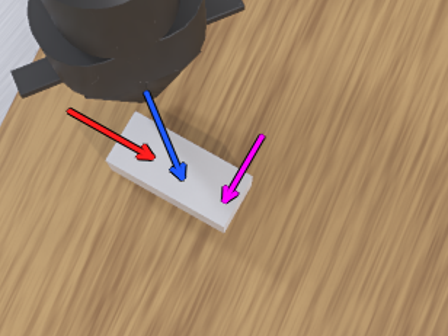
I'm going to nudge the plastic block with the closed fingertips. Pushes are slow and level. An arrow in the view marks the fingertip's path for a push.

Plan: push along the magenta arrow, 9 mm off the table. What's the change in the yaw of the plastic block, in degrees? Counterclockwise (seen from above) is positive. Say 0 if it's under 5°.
-32
